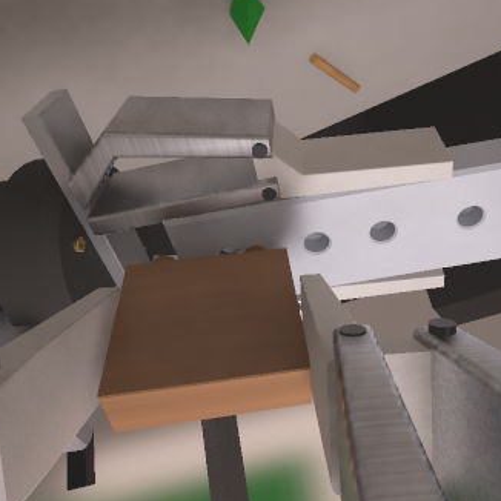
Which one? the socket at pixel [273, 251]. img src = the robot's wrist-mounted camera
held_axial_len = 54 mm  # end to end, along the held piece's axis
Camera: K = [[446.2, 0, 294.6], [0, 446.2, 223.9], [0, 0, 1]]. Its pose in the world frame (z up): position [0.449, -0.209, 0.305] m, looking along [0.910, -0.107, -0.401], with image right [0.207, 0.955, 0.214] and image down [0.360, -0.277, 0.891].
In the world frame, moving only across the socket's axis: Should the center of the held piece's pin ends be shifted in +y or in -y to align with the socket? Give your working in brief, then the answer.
Move right ≈ 21.3 mm, along [0.32, 0.93, 0.19]
Move away from the camera ≈ -1.8 mm, along [0.82, -0.37, 0.45]
y: 21.3 × 0.93 + -1.8 × -0.37 = 20.5 mm
Answer: +y
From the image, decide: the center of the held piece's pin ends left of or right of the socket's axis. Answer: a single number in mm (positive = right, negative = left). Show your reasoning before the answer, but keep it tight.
Leading end at [211, 257], socket at [273, 251]
Gap along the axis ≈ 2.1 mm
Pushed straight in, it lands at [211, 253]
Its miss has a component of 62.0 px left
Scale that way ≈ 2.92 px/mm
Offset = 62.0 / 2.92 = 21.2 mm
Answer: -21.2
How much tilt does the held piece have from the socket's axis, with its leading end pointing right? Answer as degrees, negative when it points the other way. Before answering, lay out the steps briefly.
Leading end at [211, 257]
50 mm back along its center line: [211, 387]
If it were straight, that would be at [196, 390]
The difference has a component of 14.5 px right
At about 4.04 px/mm, that's 14.5 / 4.04 = 3.6 mm
Its rear end leans asin(3.6 / 50) = 4° that way, so its leading end points left
Answer: -4
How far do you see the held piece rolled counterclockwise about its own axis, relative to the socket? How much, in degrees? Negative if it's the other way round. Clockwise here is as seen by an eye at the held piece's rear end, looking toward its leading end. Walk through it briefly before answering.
Across its leading end, its midline runs from [154, 264] to [266, 251]
Matched to the socket, that would run from [156, 269] to [265, 245]
So it's rolled about 8° clockwise
Answer: -8
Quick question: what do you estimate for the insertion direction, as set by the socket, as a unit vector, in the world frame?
[0.48, 0.01, -0.88]
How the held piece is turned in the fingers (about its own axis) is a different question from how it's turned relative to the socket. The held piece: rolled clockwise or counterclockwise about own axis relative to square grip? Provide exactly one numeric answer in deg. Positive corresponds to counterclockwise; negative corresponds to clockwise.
0
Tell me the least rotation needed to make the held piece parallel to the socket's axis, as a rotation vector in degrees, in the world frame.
[4, -1, 2]
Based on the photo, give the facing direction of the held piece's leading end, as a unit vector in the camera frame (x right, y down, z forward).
[-0.15, -0.59, 0.79]
